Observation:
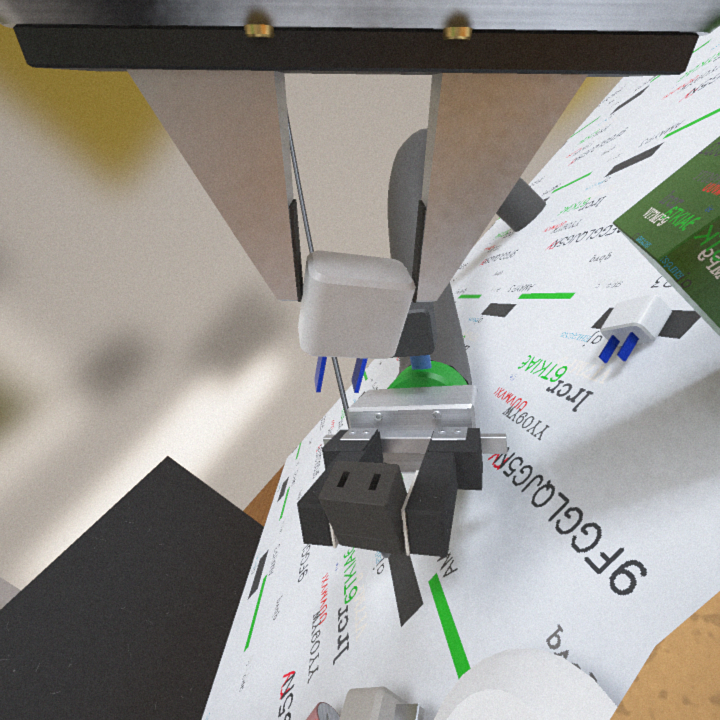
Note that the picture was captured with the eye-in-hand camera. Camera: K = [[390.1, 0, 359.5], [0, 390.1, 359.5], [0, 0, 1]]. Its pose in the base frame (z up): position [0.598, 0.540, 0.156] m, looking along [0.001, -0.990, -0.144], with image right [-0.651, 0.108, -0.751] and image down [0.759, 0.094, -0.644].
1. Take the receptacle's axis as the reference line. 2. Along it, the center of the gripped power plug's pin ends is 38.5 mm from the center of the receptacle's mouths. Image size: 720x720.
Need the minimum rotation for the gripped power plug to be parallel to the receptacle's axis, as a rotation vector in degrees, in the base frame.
[17, 22, 0]

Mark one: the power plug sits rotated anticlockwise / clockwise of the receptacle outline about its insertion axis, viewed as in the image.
anticlockwise

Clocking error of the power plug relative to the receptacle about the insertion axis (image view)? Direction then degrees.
CCW 30 deg

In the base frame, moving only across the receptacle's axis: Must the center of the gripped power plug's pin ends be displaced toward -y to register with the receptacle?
no

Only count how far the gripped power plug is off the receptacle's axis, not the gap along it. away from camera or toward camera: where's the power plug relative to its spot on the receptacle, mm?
away from camera, 3.9 mm

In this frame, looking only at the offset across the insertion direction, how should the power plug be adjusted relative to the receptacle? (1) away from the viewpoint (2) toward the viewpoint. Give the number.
2

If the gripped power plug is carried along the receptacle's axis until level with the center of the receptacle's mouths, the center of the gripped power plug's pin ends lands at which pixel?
[365, 469]

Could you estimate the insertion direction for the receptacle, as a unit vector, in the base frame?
[0.47, -0.35, -0.81]

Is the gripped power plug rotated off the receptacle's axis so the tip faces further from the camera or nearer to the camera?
further

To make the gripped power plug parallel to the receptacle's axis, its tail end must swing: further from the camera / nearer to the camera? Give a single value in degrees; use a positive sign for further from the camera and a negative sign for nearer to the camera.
16

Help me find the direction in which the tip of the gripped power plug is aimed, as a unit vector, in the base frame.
[0.72, -0.54, -0.44]

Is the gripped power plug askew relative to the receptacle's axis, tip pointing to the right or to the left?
left

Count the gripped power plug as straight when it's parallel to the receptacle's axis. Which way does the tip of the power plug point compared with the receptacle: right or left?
Left

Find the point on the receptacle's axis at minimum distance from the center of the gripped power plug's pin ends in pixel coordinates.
[327, 396]

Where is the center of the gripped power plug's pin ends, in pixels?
[336, 387]

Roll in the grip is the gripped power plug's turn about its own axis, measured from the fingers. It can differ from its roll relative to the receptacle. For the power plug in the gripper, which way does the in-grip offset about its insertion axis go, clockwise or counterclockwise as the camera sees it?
counterclockwise

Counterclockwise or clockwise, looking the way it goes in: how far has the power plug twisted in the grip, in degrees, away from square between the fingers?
counterclockwise, 10 degrees

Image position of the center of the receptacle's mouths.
[358, 480]

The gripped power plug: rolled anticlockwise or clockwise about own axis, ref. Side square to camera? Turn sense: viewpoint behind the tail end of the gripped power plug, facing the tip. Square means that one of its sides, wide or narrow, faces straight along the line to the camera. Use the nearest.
anticlockwise

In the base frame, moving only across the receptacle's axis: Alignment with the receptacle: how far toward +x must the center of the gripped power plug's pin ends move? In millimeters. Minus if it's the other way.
3.8
